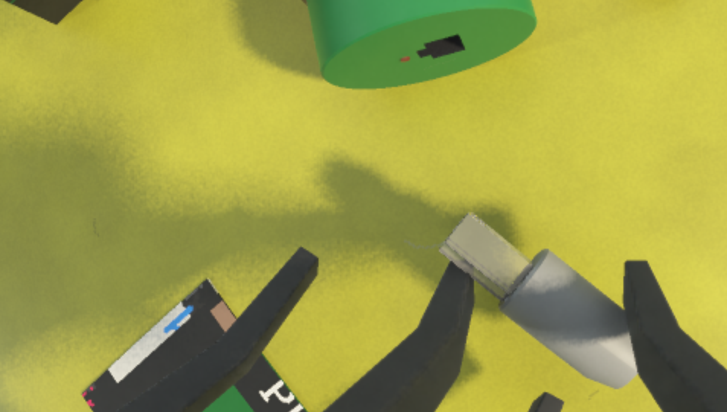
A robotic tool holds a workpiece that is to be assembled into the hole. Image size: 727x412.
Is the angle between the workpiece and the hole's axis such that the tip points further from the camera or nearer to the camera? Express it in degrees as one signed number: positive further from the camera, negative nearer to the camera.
-2

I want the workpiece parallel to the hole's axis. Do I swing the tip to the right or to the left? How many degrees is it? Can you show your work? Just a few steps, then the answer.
Tip at (457, 225)
30 mm back along its center line: (584, 327)
If it were straight, that would be at (501, 382)
The difference has a component of 94.6 px to the right
At about 5.43 px/mm, that's 94.6 / 5.43 = 17.4 mm
Its back end leans asin(17.4 / 30) = 35° that way, so its tip points to the left
Final answer: Right, 35°

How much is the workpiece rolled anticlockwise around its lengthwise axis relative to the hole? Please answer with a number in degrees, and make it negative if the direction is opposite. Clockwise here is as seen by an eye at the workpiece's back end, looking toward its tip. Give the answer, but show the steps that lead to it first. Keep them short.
Across its tip, its midline runs from (442, 244) to (473, 207)
Matched to the hole, that would run from (442, 244) to (472, 207)
So it's rolled about 1° clockwise
Final answer: -1

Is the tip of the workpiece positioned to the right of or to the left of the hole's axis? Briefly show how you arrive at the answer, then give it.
Tip at (457, 225), hole at (445, 46)
Gap along the axis ≈ 35.9 mm
Pushed straight in, it lands at (411, 42)
Its miss has a component of 32.1 px to the left
Scale that way ≈ 5.07 px/mm
Offset = 32.1 / 5.07 = 6.3 mm
Final answer: Left

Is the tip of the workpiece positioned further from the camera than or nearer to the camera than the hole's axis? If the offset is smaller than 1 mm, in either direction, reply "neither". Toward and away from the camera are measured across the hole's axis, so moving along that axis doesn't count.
Nearer

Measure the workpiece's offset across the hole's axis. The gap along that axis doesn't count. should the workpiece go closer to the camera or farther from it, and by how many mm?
farther from the camera, 8.8 mm

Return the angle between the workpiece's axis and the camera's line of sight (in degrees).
89°
